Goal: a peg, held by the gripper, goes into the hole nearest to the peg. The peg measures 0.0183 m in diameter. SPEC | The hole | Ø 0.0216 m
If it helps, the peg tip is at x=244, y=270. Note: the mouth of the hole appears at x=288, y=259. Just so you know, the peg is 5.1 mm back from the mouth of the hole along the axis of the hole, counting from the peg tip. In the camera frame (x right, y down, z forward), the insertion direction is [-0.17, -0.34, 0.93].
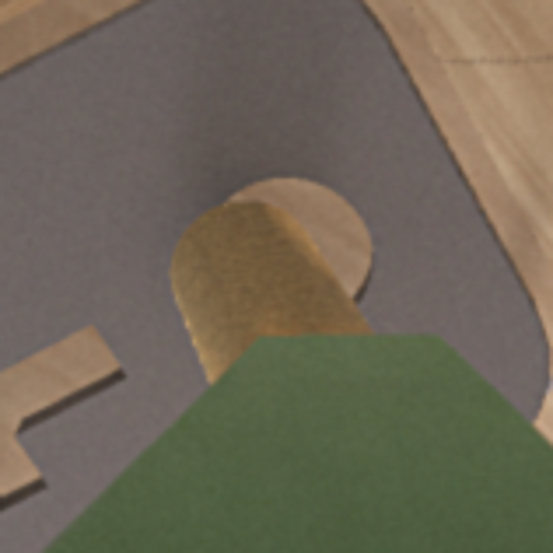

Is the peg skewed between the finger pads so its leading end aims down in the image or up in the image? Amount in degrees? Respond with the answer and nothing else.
0°
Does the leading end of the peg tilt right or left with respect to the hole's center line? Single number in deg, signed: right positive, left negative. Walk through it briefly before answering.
Leading end at x=244, y=270
20 mm back along its center line: x=272, y=321
If it were straight, that would be at x=237, y=322
The difference has a component of 34.6 px right
At about 8.8 px/mm, that's 34.6 / 8.8 = 3.9 mm
Its tail end leans asin(3.9 / 20) = 11° that way, so its leading end points left
Answer: -11
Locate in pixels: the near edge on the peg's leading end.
x=252, y=201
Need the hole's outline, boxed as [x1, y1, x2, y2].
[202, 178, 372, 337]
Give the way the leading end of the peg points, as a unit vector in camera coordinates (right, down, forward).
[-0.36, -0.33, 0.87]
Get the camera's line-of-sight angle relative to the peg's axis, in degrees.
20°
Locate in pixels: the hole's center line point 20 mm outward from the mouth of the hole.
x=284, y=309
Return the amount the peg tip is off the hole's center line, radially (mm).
5.2 mm
